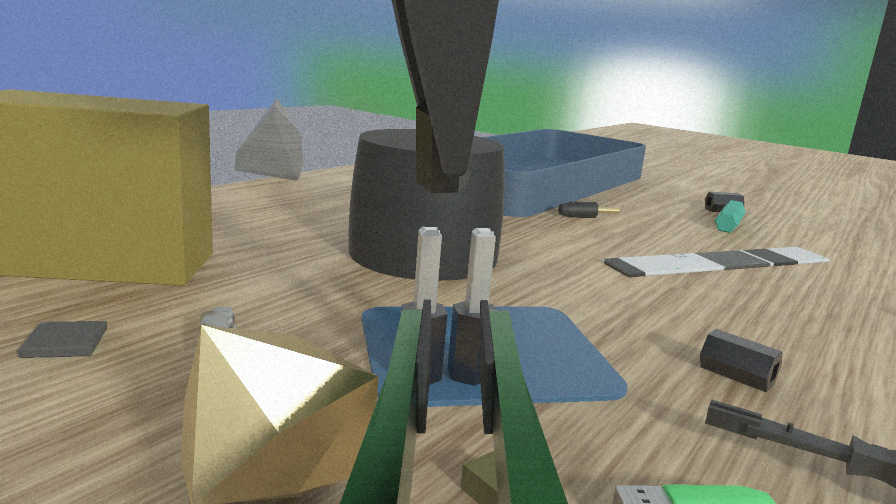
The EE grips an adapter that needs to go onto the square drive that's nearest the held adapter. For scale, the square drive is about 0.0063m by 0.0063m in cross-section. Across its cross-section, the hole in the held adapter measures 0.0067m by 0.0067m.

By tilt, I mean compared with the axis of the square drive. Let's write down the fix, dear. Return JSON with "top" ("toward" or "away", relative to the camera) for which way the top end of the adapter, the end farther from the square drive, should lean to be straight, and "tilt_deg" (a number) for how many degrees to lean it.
{"top": "away", "tilt_deg": 18}
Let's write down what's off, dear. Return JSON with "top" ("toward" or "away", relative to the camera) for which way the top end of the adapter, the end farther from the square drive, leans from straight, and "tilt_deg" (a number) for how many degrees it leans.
{"top": "toward", "tilt_deg": 18}
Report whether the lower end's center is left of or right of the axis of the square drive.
Right
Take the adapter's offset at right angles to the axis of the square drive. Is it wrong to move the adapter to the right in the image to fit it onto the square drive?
Yes
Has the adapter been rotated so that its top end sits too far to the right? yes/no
no
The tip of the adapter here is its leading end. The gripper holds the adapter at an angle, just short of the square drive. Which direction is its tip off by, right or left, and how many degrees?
Right, 3 degrees
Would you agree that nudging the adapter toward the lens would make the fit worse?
Yes
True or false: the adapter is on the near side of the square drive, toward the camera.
True
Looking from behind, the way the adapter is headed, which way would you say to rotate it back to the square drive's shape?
Clockwise.
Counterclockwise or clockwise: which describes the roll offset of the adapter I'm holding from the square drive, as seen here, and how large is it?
Counterclockwise, 25°.
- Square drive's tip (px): (430, 228)
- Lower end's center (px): (442, 182)
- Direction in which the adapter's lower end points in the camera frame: [-0.02, 0.81, 0.59]
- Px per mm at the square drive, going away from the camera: 0.9
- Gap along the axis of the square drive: 15.2 mm
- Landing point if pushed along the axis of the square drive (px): (438, 231)
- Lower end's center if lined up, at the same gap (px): (434, 179)
